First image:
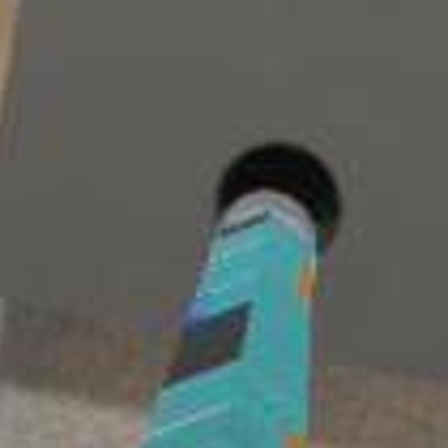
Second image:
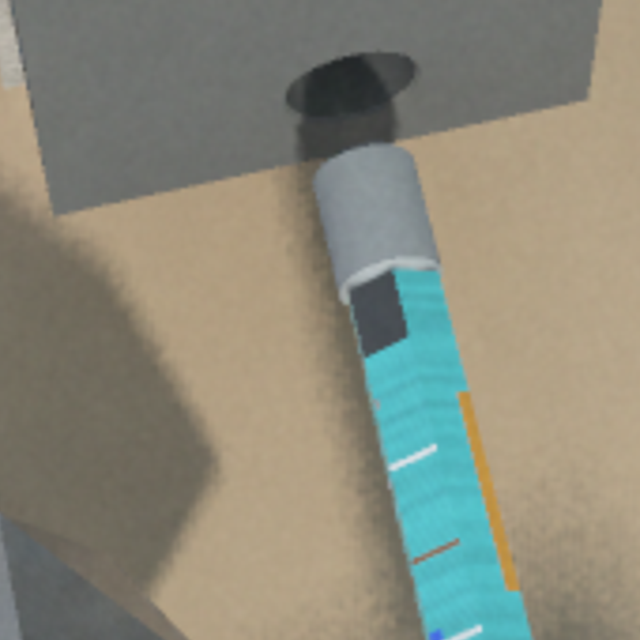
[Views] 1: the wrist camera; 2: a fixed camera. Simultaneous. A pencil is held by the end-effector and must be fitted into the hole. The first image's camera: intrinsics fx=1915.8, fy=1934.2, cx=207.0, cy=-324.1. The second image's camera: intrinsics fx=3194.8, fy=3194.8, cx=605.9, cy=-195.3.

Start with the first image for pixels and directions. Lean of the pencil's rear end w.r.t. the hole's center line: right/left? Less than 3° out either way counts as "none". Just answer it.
none

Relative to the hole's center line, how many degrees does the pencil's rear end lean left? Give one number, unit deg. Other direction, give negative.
0

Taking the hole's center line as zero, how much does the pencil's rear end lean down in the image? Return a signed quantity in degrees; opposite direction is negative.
-4

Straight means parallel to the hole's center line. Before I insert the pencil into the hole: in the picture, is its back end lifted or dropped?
Lifted

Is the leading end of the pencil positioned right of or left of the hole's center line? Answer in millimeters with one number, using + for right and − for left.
-1.1

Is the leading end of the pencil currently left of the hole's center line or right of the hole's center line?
left

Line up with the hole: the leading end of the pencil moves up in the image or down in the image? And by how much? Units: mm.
up, 1.9 mm

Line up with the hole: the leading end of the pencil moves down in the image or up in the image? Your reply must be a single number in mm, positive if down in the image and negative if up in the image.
-1.9
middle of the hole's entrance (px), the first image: [278, 209]
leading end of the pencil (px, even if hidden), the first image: [266, 242]
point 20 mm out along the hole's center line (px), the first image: [275, 250]
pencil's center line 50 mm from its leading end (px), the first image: [247, 340]
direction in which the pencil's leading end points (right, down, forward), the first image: [0.06, 0.14, 0.99]
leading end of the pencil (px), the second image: [361, 163]
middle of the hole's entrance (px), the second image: [352, 87]
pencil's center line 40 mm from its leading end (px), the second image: [453, 536]
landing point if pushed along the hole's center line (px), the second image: [345, 98]
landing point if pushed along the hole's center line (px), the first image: [268, 227]

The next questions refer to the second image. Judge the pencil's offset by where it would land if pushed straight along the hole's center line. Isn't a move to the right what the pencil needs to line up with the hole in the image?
Yes

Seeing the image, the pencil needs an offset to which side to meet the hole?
The right
